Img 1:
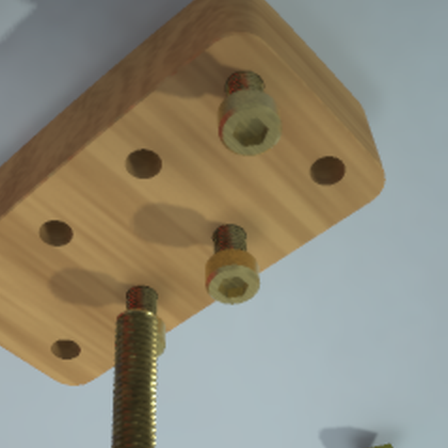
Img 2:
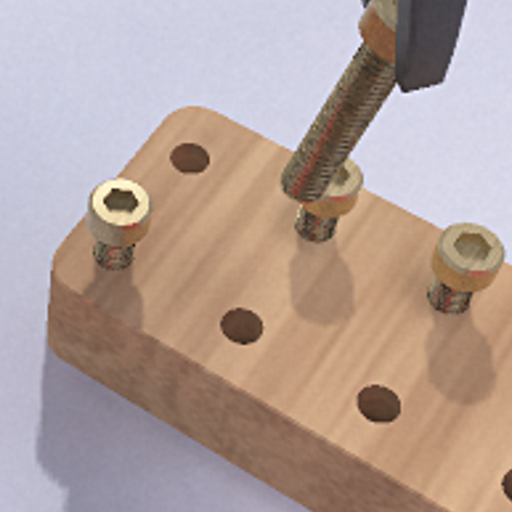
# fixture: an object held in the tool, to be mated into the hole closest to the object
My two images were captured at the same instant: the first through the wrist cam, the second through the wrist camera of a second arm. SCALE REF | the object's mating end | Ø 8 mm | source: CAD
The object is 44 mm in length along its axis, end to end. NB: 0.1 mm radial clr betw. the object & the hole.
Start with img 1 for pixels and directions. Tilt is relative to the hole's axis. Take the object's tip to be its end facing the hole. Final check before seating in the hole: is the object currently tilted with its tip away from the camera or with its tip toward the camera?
It is tilted with its tip 13° toward the camera.

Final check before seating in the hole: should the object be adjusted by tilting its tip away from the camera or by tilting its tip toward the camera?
It should be adjusted by tilting its tip 13° away from the camera.

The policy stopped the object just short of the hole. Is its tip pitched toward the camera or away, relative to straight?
Its tip is pitched toward the camera.

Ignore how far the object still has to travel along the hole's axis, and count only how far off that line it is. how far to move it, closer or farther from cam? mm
closer, 3.6 mm

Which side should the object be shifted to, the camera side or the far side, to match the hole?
The camera side, 3.6 mm.

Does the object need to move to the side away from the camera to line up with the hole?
No
